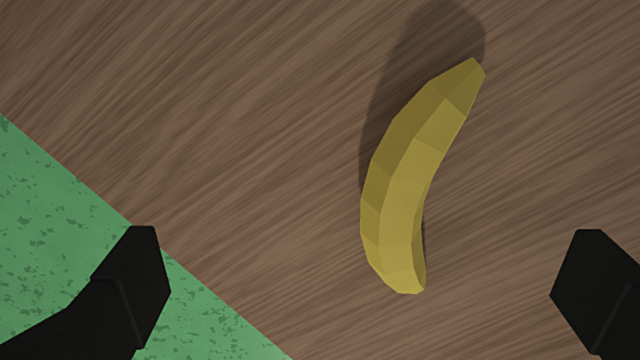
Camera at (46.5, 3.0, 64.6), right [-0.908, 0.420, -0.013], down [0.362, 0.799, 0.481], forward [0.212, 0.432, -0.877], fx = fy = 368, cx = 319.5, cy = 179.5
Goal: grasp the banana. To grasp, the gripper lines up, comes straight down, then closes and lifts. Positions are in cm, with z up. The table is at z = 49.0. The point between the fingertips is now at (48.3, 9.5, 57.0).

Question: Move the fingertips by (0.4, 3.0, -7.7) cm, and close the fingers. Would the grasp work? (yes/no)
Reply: yes
